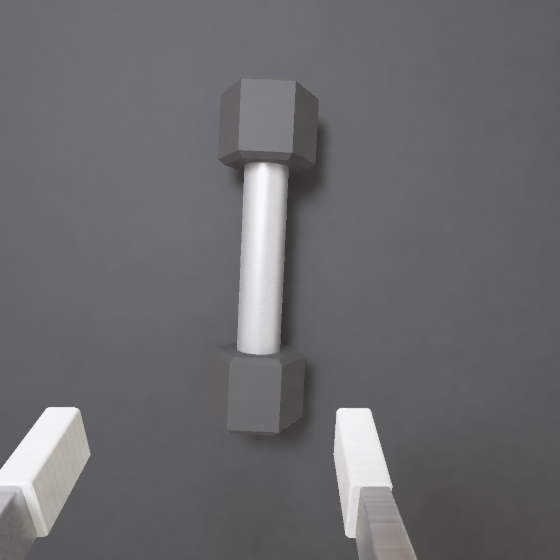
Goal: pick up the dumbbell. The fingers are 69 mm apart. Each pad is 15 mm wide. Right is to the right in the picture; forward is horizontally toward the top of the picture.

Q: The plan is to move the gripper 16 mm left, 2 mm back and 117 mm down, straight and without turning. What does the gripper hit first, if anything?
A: The dumbbell

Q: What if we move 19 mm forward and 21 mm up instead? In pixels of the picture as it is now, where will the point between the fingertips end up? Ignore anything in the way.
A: (193, 391)

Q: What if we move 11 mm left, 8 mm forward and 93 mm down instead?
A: (219, 337)

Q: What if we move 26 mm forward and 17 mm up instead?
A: (197, 355)

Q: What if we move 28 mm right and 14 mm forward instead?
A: (312, 383)

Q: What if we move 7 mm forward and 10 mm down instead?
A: (216, 395)

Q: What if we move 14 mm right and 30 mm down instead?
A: (264, 395)

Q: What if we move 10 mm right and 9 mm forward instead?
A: (247, 401)
